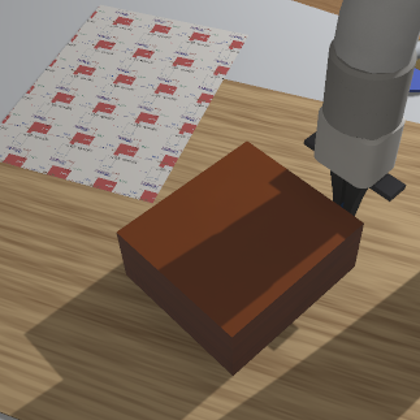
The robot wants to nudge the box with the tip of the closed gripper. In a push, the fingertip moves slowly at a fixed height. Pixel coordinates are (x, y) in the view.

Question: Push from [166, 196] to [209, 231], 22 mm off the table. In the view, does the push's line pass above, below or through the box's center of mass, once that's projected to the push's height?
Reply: Through it

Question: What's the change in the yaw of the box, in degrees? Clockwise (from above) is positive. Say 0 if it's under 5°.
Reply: 0
